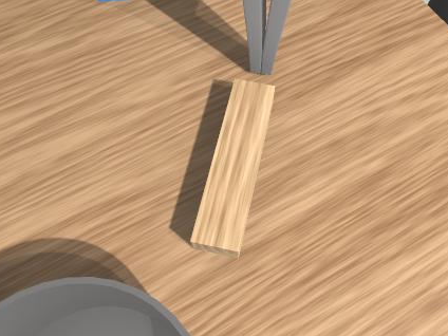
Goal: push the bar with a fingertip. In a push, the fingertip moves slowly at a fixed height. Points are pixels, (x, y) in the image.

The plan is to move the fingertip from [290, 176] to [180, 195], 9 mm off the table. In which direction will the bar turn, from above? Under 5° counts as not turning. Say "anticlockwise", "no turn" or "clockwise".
clockwise
